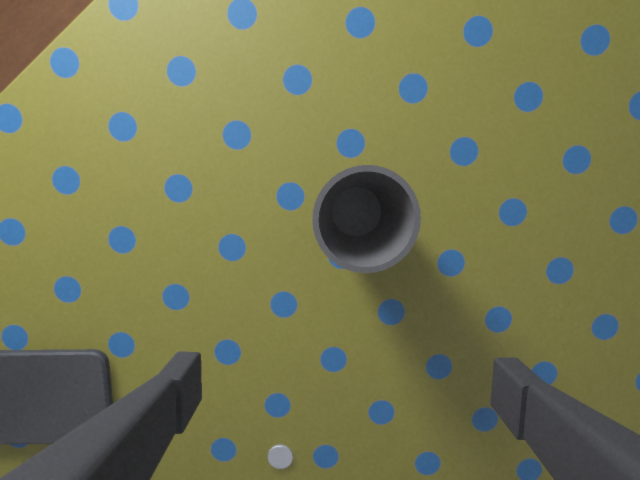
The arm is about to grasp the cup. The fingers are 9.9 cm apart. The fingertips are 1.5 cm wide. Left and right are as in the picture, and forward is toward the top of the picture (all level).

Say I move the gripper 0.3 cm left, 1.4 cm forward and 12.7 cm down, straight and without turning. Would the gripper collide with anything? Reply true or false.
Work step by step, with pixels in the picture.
Path of the gripper's tip: [346, 379] to [330, 266]
Height above the table: 16.6 cm to 3.8 cm
Nothing is in the way.
Answer: false

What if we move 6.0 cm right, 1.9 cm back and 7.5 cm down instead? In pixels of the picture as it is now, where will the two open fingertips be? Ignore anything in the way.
[357, 345] and [544, 348]

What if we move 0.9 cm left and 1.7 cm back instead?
[179, 421] and [464, 426]

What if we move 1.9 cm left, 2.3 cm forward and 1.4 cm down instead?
[158, 298] and [428, 303]

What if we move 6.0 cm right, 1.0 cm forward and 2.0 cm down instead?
[369, 327] and [626, 332]
